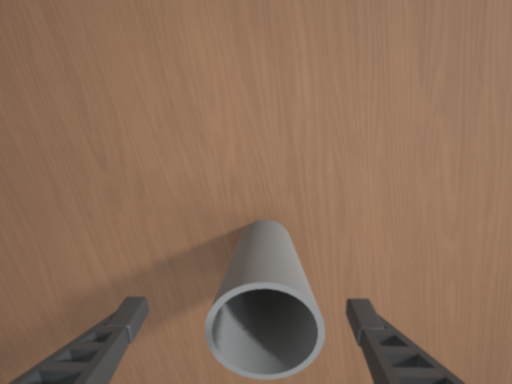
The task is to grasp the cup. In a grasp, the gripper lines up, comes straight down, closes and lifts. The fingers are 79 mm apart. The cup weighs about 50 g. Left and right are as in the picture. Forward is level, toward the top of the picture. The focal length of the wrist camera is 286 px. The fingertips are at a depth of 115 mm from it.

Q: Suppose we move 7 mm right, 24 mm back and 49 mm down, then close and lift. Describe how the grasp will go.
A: It's held firmly, and lifts cleanly.
